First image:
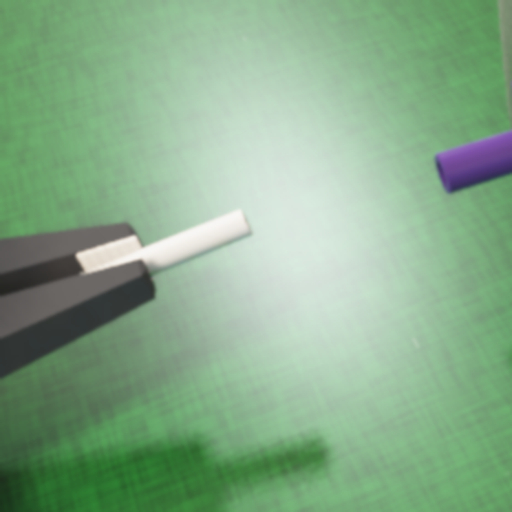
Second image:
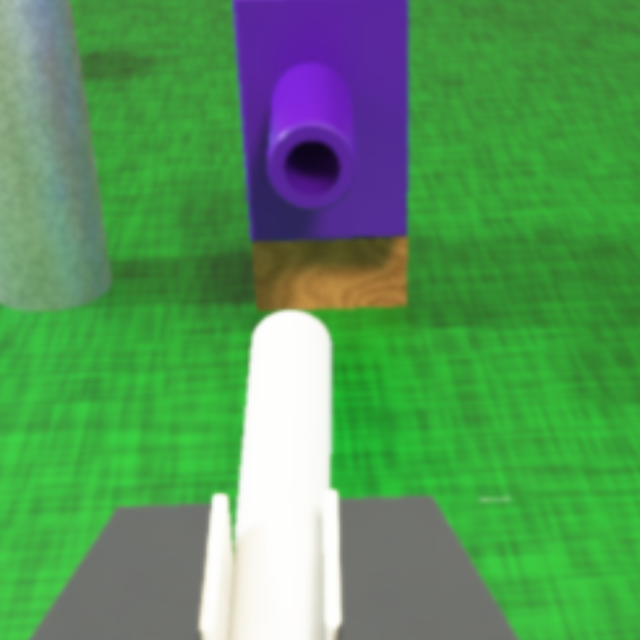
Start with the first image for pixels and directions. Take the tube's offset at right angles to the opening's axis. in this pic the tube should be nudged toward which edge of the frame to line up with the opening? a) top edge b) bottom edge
b
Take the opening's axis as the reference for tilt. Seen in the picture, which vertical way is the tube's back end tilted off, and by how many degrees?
Down, 5°
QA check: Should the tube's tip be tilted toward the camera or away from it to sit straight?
The tip should be tilted 5° away from the camera.
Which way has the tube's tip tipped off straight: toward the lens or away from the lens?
Toward the lens, by 5°.
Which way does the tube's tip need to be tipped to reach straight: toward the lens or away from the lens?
Away from the lens, by 5°.
